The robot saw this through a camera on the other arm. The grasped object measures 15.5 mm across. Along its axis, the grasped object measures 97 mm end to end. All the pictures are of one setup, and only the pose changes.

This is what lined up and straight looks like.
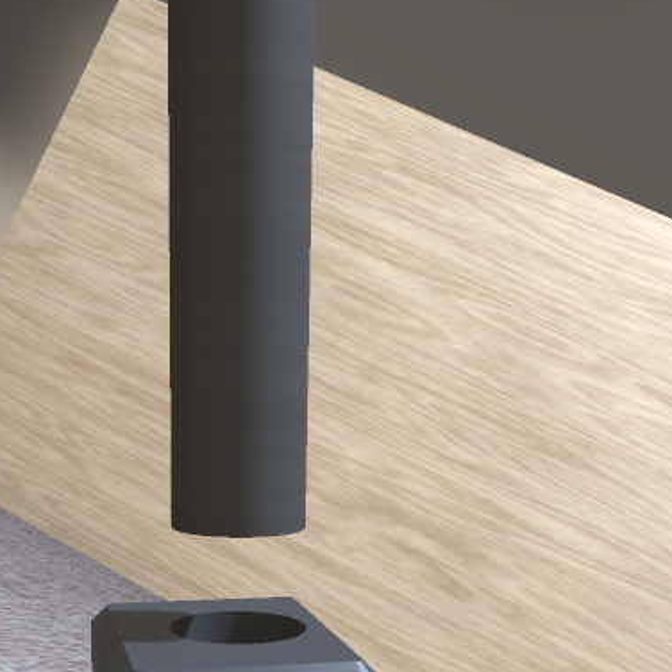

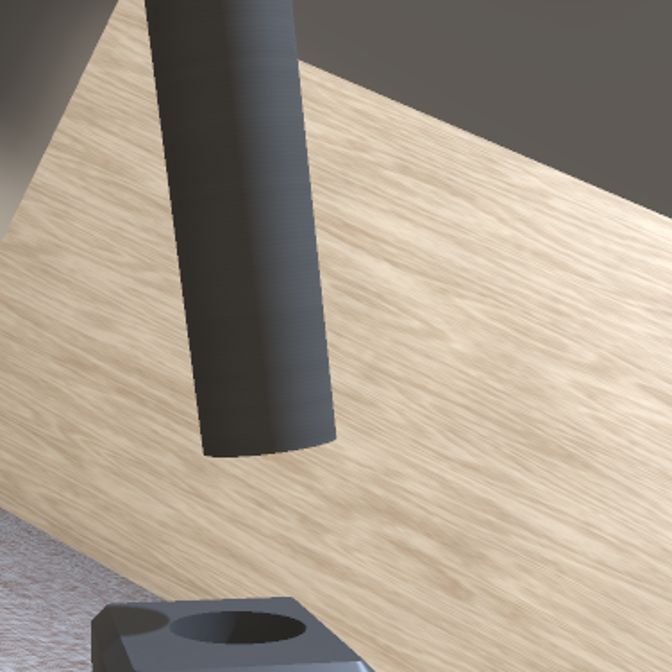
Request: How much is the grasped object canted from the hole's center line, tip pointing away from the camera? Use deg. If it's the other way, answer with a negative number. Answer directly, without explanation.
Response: 2
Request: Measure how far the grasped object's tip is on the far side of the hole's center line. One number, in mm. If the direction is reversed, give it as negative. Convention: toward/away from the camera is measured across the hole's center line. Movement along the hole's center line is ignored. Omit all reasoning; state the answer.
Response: 2.2
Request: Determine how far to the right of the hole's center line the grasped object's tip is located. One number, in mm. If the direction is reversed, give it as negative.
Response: 3.5
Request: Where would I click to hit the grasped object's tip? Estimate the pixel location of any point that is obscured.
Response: (269, 445)

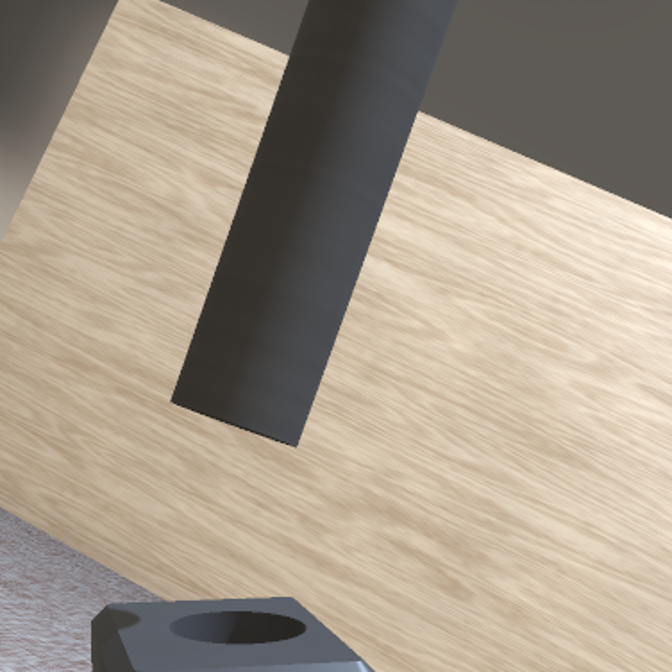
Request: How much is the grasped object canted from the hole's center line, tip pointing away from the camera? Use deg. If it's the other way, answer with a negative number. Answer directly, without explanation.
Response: -6
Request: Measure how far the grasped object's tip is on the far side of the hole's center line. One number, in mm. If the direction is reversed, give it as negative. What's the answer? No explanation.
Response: 2.1
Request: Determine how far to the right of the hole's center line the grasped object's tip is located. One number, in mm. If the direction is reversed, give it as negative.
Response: -0.6
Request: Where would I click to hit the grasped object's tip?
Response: (233, 424)

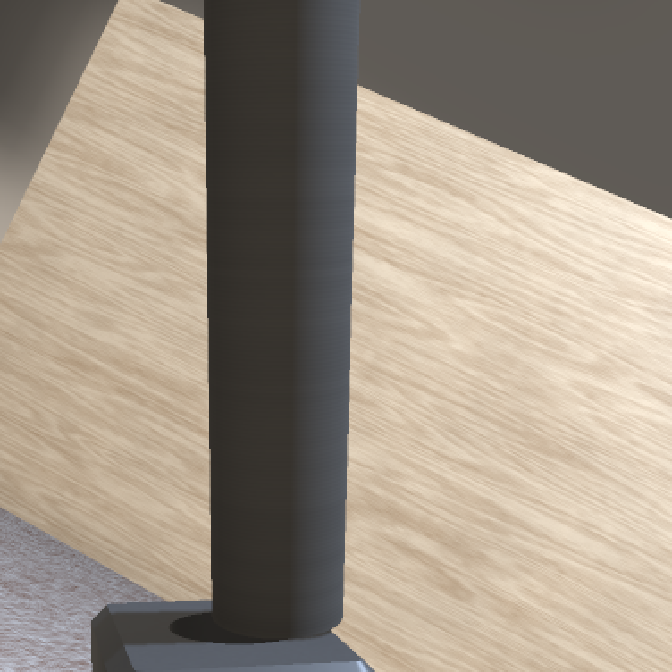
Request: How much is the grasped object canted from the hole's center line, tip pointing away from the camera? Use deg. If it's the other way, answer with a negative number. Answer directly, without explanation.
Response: 8
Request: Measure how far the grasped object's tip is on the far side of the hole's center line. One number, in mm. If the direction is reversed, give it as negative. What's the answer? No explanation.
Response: 1.3
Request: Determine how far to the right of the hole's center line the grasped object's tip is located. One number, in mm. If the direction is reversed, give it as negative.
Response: 4.6
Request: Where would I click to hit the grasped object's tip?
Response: (277, 614)

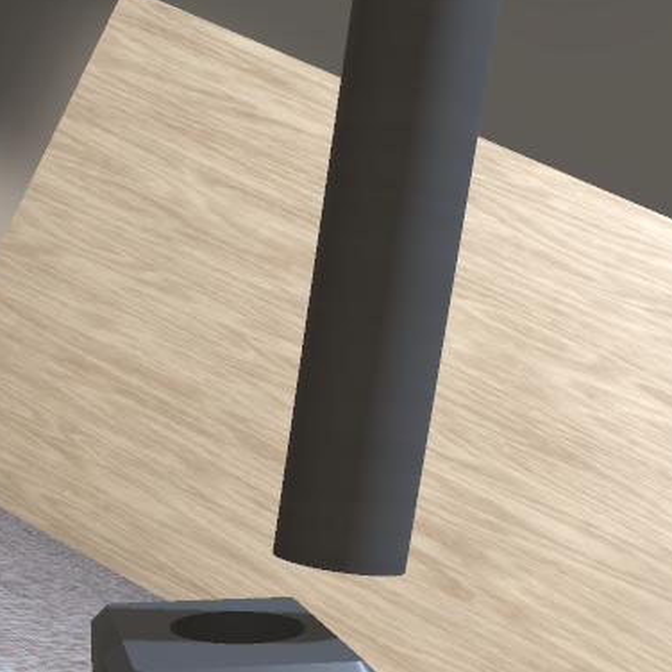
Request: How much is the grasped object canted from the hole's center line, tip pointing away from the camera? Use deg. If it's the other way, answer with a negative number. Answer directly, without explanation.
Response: -2
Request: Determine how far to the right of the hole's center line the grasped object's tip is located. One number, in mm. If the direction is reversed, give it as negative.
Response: 11.6
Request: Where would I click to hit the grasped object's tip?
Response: (338, 562)

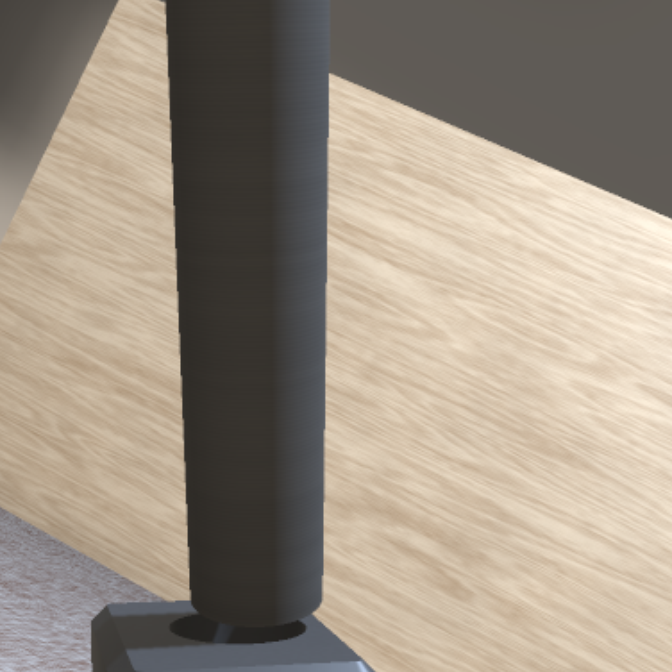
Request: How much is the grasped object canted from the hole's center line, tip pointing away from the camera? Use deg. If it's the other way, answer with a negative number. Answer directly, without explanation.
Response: 14
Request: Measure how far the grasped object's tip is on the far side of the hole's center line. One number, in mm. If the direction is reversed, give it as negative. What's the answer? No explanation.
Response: 0.2
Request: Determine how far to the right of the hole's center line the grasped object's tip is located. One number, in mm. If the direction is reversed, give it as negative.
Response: 2.2
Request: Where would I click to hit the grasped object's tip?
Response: (256, 596)

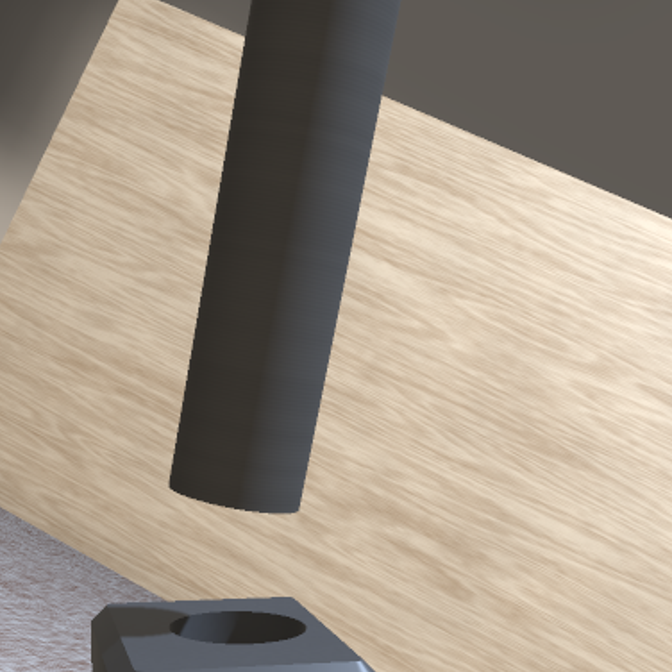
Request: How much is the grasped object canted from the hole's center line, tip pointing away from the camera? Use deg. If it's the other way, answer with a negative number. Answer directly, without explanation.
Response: 2
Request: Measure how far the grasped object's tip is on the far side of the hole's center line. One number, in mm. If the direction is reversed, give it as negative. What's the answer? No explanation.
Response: 2.0
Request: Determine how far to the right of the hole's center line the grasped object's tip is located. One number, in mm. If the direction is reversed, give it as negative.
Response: -0.5
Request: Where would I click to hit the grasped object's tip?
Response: (234, 497)

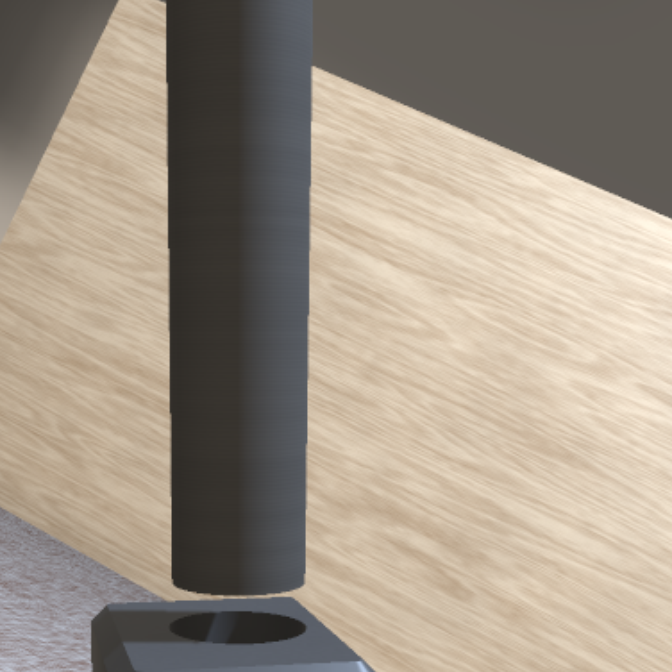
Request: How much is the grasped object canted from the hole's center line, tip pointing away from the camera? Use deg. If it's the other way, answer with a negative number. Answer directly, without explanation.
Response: 0
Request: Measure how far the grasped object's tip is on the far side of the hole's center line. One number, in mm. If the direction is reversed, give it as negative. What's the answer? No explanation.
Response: 0.0
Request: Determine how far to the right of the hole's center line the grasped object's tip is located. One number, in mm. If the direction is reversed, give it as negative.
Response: 0.1
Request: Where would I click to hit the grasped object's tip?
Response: (238, 581)
